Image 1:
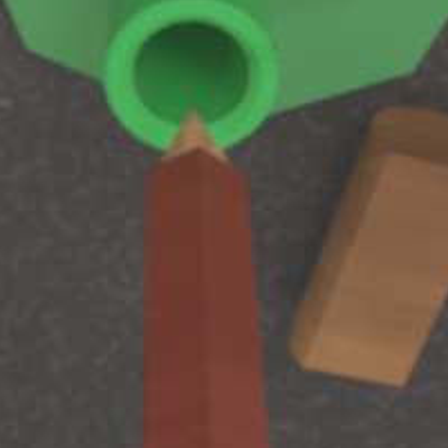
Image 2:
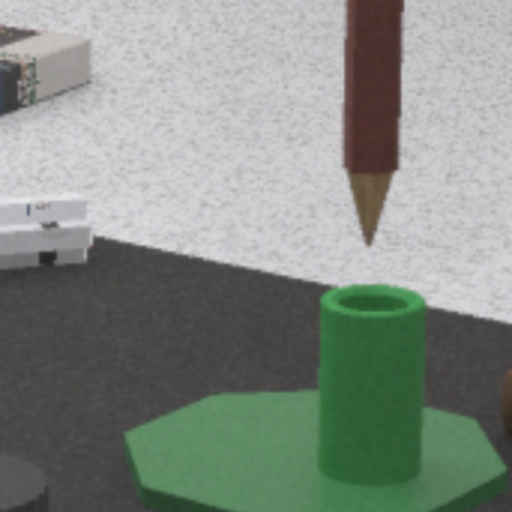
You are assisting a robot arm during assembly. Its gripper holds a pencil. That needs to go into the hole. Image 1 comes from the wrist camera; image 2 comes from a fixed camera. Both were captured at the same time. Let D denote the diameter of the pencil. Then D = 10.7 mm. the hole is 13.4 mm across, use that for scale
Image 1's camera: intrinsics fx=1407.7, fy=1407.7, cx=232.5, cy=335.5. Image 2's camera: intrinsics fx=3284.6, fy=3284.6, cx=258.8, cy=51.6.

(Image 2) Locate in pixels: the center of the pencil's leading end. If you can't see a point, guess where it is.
(368, 245)
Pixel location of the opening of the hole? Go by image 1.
(191, 80)
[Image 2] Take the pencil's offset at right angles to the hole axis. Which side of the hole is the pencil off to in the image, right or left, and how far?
Left, 1.2 mm
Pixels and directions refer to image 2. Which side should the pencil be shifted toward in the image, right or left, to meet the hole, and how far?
Right, 1.2 mm
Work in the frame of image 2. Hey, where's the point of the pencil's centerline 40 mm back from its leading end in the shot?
(373, 35)
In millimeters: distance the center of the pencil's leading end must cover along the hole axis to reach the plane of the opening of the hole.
10.2 mm
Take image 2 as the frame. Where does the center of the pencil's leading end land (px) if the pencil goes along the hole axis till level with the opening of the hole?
(367, 298)
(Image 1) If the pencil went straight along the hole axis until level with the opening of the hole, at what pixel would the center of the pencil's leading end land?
(191, 70)
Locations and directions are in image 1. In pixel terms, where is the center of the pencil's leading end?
(192, 116)
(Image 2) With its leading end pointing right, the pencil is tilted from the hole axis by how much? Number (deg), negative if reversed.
0
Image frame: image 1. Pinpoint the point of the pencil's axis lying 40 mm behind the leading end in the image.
(200, 357)
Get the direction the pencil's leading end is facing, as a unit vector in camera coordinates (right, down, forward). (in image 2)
[-0.02, 0.97, 0.23]
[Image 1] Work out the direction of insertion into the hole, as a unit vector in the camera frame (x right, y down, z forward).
[-0.04, -0.62, 0.78]
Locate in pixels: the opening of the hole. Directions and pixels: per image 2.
(373, 299)
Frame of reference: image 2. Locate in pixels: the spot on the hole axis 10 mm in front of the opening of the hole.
(374, 247)
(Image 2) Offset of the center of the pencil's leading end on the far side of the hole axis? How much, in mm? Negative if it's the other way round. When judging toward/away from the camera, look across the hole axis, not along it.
0.1
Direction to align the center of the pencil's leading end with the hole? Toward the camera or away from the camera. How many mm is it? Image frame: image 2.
Toward, 0.1 mm
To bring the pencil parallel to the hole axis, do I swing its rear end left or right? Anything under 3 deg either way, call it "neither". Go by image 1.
neither
